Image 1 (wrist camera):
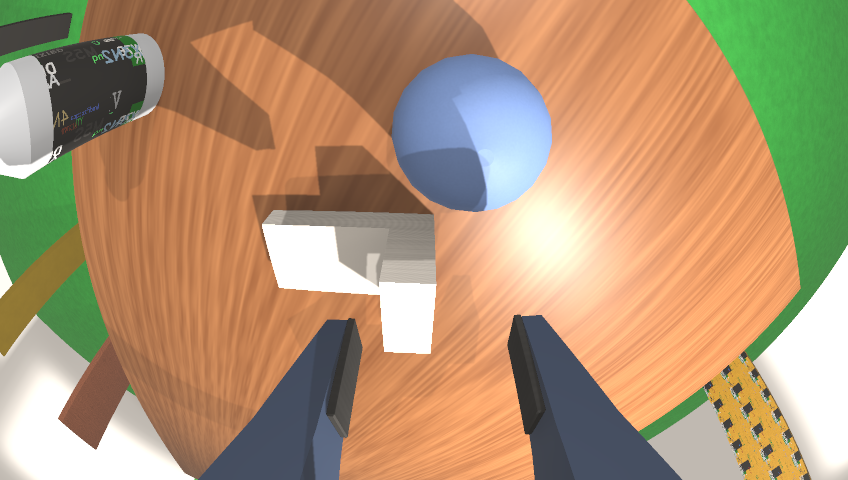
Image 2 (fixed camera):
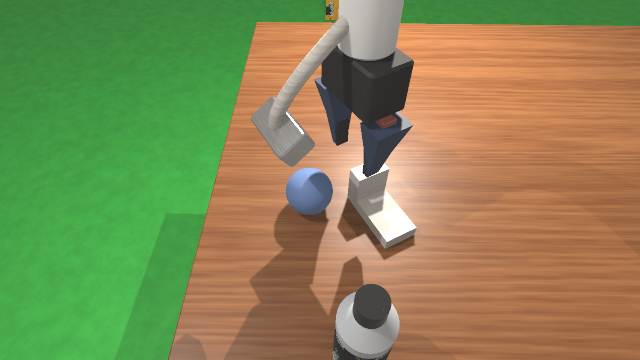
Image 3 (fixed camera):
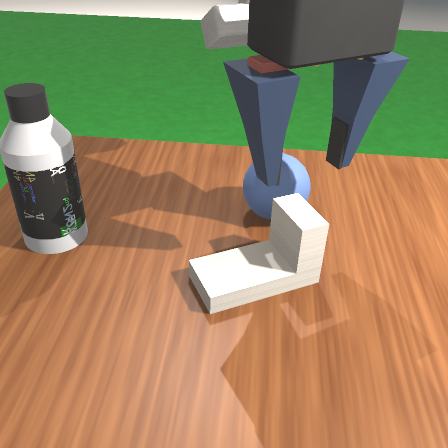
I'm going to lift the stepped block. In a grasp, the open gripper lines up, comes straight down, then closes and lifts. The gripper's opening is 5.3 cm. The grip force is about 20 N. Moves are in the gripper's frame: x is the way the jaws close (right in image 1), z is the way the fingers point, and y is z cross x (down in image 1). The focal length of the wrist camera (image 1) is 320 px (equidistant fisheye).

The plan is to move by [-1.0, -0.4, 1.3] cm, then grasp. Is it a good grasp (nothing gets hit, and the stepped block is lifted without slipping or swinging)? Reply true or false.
false

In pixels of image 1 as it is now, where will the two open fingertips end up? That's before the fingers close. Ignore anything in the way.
[338, 299] and [479, 298]

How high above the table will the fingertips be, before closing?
6.4 cm
